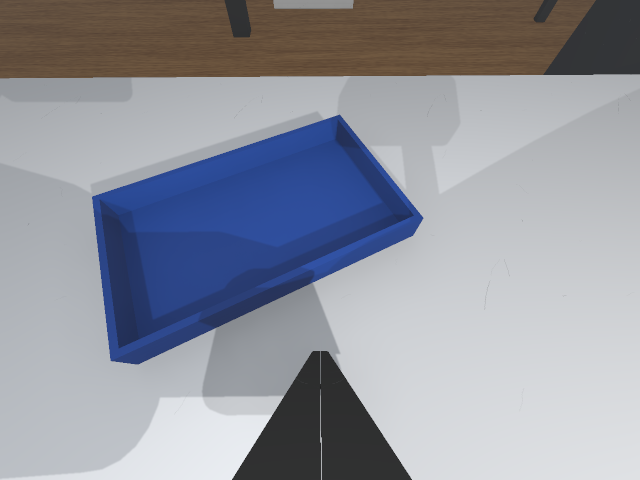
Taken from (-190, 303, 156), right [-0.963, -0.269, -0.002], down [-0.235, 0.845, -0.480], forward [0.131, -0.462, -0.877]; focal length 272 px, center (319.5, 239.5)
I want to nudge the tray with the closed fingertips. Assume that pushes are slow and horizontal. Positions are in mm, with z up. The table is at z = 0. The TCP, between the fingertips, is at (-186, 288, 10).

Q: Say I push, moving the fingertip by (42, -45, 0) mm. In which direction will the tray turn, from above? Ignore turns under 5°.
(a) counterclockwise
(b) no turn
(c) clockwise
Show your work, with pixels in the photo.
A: The push goes from (320, 353) to (272, 255).
In the photo, it goes mostly up.
The center of mass is at (258, 220).
The push's line passes through the center of mass.
Pushing up, through the center of mass, slides it with almost no turn.
Answer: b
